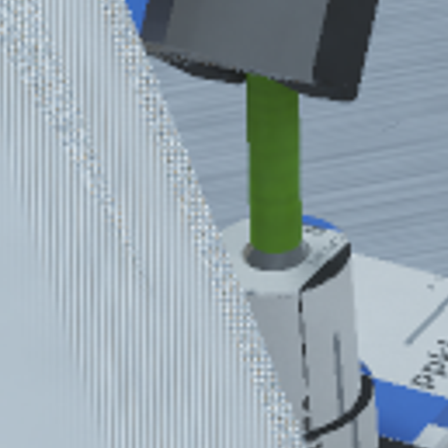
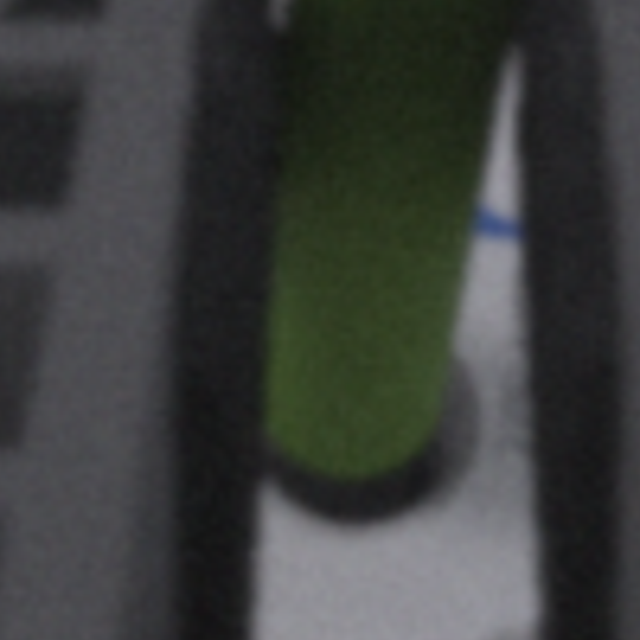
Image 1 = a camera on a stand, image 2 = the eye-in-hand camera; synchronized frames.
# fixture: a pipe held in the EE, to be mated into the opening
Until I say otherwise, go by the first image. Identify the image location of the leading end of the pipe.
[276, 238]
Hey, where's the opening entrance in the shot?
[276, 252]
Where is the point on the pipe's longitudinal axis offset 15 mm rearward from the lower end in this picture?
[273, 151]
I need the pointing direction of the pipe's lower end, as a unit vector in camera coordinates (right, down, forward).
[-0.04, 0.88, 0.48]
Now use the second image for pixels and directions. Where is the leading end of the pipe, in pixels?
[350, 386]
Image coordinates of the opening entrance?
[357, 420]
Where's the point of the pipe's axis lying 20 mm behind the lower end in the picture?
[373, 210]
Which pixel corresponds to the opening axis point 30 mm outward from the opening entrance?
[349, 148]
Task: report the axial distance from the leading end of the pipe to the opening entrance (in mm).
2
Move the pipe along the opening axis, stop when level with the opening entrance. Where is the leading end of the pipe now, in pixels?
[350, 400]
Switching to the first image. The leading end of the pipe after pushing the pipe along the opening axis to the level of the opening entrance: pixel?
[276, 248]
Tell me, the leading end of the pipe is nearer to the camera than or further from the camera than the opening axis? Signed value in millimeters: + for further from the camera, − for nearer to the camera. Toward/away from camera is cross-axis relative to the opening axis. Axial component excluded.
+1
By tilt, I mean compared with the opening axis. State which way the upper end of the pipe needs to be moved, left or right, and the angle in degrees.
Left, 3 degrees
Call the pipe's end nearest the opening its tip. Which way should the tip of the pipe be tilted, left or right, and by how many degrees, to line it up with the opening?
Right, 3 degrees
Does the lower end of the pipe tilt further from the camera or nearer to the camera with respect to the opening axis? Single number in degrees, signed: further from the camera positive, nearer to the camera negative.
+1
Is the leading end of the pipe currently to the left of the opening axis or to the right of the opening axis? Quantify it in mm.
0 mm
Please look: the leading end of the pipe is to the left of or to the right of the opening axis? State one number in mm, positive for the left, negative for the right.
0
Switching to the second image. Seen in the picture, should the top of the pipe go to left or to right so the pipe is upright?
left
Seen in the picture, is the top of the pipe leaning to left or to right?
right
